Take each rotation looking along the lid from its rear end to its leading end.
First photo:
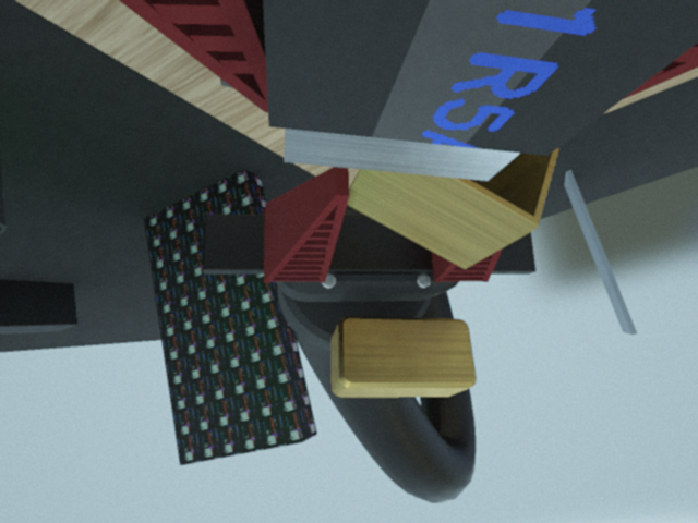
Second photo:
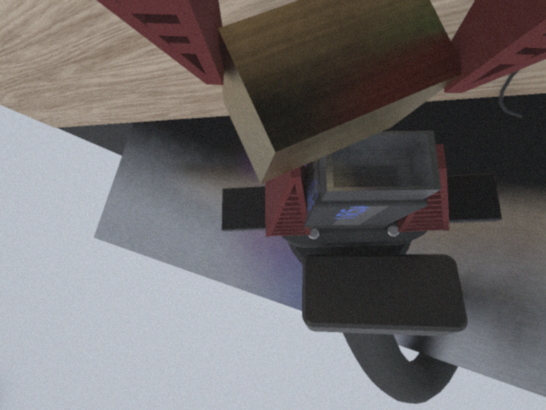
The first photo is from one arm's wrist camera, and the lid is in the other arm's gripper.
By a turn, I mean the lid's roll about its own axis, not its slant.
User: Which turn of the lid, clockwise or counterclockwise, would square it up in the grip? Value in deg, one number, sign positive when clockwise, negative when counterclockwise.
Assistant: 27
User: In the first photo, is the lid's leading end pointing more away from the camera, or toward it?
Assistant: Toward
